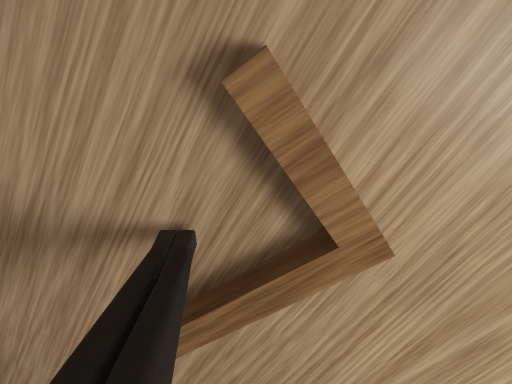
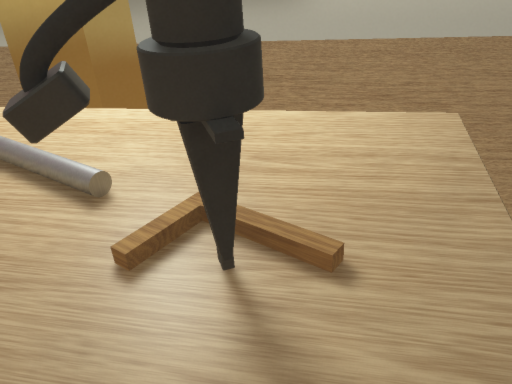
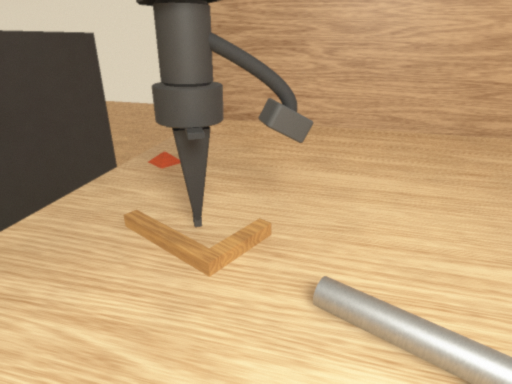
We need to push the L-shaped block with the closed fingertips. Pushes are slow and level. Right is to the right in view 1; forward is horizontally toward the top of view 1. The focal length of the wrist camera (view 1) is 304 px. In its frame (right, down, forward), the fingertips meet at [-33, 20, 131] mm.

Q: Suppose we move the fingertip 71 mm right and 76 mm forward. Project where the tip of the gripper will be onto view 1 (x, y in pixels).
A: [378, 40]

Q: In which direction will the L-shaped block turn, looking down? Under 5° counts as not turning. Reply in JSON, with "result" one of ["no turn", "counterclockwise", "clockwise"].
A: {"result": "clockwise"}
